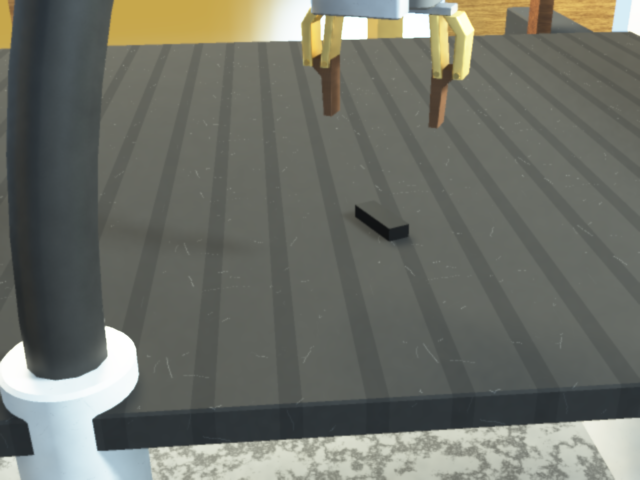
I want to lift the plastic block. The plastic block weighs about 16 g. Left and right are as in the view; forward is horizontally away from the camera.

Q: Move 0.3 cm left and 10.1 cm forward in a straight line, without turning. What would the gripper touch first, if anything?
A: Nothing
